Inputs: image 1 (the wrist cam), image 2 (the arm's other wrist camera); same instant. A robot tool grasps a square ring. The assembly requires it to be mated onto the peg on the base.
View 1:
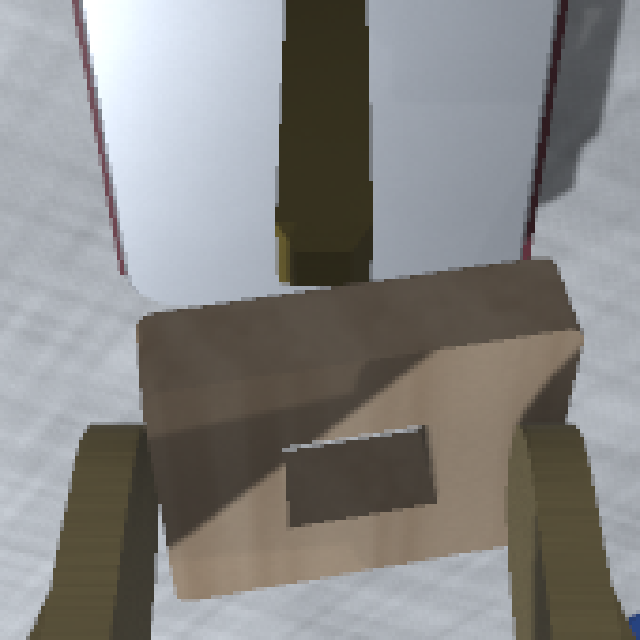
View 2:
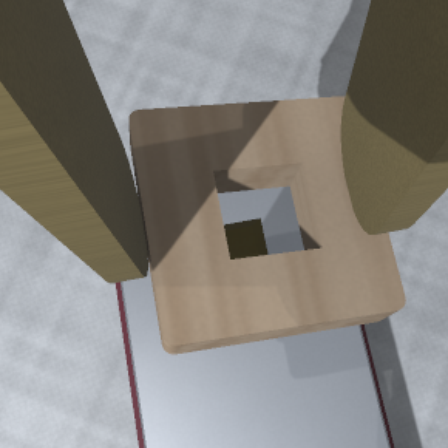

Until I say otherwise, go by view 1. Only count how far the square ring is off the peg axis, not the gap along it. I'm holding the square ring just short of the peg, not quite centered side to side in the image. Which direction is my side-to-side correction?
Leftward.
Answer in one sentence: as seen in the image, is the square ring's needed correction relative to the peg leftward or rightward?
Its needed correction is leftward.
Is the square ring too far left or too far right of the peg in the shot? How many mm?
Right, 2.3 mm
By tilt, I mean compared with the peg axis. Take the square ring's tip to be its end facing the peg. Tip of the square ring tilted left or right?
Left
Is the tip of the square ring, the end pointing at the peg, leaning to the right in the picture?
No
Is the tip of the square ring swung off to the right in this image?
No.
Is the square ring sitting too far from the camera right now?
Yes
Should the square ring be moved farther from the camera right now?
No
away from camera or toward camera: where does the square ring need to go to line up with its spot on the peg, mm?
toward camera, 3.0 mm
